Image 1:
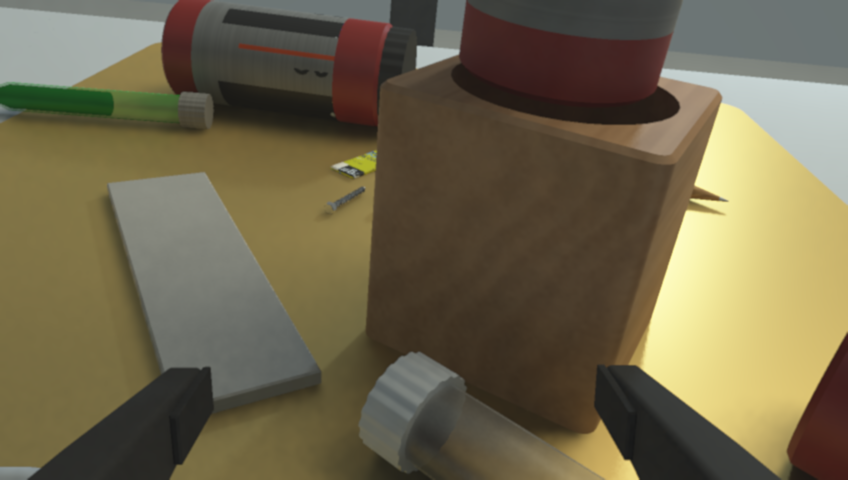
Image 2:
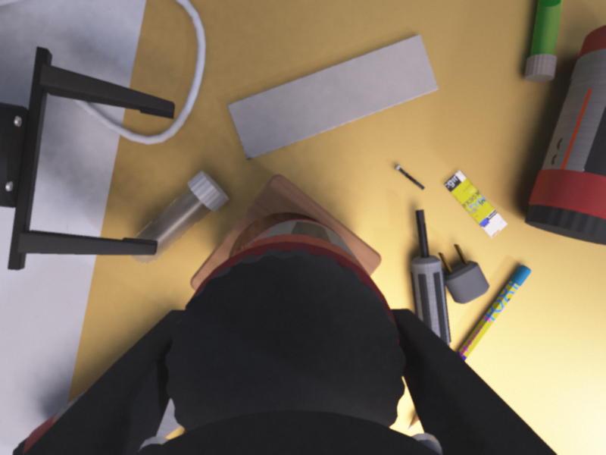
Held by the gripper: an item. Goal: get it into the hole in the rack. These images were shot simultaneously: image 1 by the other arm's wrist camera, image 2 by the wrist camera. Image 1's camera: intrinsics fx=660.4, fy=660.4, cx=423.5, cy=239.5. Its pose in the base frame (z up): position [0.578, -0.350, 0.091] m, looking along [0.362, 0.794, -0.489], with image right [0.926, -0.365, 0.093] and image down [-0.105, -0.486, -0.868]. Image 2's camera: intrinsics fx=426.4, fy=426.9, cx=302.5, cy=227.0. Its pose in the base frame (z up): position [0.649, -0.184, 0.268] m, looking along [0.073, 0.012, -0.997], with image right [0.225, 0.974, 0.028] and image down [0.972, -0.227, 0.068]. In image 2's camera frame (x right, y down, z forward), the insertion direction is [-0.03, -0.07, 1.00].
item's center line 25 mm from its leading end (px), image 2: (298, 280)
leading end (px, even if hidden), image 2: (299, 271)
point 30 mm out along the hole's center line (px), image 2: (285, 283)
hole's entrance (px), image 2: (286, 271)
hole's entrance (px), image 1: (563, 85)
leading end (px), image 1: (555, 73)
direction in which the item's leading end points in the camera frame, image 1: [-0.10, 0.84, 0.53]
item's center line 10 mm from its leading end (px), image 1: (562, 39)
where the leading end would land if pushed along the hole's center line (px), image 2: (299, 271)
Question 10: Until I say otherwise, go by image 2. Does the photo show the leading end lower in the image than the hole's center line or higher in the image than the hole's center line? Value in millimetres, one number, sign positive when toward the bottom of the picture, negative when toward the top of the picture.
0
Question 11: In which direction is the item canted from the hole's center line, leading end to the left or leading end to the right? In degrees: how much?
3° right
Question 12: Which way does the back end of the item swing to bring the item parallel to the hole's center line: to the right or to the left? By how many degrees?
3° right
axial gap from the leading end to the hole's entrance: 1 mm
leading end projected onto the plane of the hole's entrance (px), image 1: (554, 78)
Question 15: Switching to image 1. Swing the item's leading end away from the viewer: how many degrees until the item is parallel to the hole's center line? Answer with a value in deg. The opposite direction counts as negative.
-2
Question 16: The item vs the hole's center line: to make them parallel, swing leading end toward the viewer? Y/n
yes
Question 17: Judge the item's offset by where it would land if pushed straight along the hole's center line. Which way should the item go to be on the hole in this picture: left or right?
right
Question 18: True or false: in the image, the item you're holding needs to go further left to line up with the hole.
False
